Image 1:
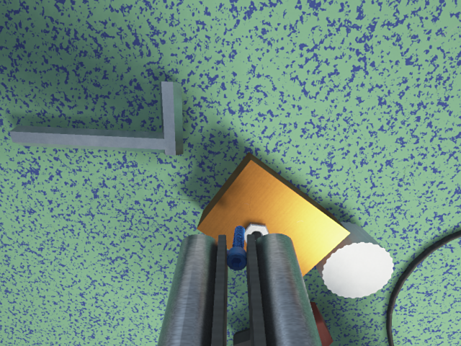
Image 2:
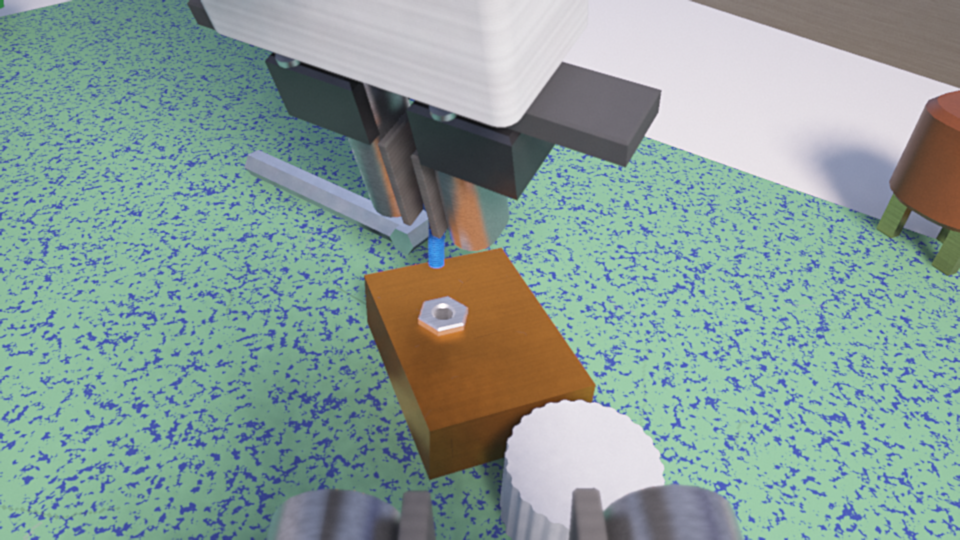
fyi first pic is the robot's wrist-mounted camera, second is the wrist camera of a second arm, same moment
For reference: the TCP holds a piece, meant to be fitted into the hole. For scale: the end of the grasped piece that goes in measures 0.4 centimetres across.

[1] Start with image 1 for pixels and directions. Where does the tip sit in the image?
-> x=239, y=230
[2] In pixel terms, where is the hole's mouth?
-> x=256, y=236
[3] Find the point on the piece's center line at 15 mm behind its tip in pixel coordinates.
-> x=237, y=253
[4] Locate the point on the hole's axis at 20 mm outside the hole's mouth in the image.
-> x=261, y=272
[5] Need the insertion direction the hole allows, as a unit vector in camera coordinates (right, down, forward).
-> [0.04, -0.29, 0.96]
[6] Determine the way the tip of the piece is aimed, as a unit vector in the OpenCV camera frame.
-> [0.10, -0.22, 0.97]
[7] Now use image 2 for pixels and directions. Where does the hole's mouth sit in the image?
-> x=443, y=312
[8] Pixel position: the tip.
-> x=436, y=264
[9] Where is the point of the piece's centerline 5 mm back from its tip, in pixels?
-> x=436, y=247
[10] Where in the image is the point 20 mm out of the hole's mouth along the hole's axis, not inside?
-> x=444, y=246
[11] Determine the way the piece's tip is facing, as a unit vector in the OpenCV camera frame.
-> [-0.03, 0.84, 0.55]
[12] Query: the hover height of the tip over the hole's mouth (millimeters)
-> 6.8 mm
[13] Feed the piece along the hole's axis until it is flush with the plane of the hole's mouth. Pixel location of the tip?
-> x=436, y=285
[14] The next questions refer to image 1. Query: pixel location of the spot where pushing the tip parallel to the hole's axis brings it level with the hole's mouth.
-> x=239, y=220
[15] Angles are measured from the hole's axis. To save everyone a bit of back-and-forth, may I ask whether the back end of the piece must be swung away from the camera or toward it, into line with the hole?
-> Away
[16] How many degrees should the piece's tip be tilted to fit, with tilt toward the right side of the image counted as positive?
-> -3.0°
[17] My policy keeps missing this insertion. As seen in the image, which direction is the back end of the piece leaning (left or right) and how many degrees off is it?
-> Left, 3.0 degrees
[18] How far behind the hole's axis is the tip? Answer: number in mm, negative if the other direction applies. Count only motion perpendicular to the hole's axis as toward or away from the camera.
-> -8.1
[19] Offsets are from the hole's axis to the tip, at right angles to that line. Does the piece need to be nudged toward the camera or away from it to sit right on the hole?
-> Away from it
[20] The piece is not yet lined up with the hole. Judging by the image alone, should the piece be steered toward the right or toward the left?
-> Toward the right
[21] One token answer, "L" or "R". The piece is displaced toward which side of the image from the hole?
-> L
